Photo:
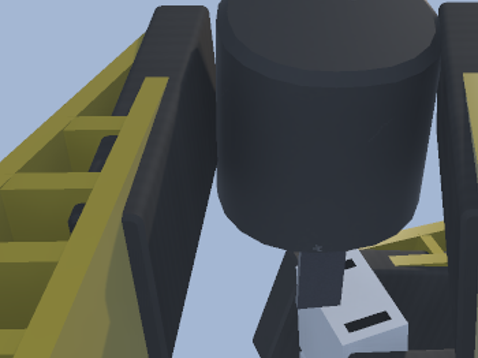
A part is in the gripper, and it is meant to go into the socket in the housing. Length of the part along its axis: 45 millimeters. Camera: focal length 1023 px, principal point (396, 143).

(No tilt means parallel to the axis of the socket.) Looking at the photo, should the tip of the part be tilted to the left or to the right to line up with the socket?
To the right.
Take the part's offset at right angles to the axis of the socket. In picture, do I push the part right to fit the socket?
Yes
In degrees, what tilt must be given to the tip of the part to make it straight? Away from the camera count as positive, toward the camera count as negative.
-4°
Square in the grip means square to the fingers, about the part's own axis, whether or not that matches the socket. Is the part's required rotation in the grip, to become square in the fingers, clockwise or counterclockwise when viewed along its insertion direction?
Clockwise
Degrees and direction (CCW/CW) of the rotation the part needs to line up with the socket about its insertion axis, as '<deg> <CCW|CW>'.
13 CCW
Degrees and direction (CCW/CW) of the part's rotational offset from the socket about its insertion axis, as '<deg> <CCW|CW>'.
13 CW
